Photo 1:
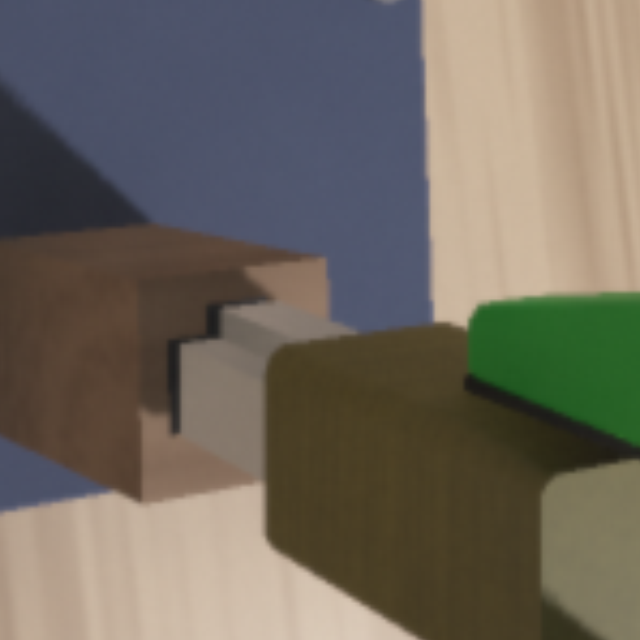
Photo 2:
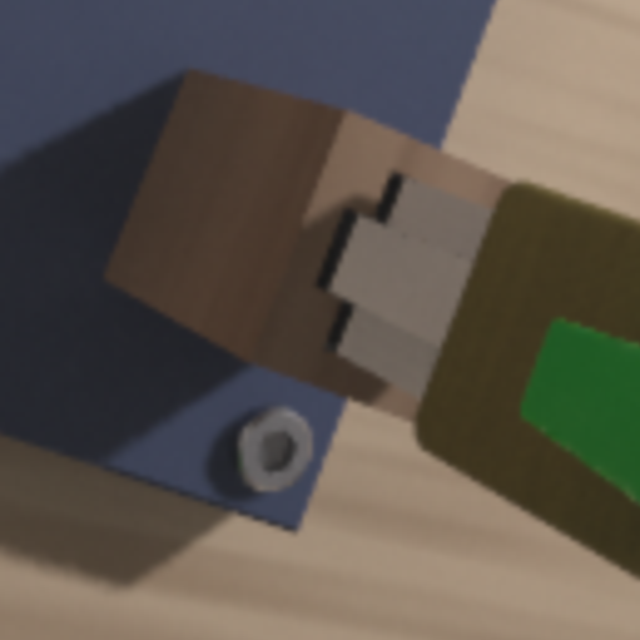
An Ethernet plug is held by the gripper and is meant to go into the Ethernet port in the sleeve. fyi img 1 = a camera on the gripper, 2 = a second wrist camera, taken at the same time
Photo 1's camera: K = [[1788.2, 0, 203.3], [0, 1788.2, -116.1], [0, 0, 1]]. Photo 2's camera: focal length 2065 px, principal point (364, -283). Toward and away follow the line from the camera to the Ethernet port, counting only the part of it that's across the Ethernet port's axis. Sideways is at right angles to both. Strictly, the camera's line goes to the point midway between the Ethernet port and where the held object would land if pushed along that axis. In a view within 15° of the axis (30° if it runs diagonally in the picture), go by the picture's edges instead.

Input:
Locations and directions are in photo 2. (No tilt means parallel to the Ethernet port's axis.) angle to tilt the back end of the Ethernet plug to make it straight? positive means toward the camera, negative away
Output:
+4°
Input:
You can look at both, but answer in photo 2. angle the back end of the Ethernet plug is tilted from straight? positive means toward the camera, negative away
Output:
-4°
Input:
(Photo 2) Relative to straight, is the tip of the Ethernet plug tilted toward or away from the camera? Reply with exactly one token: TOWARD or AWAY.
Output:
TOWARD
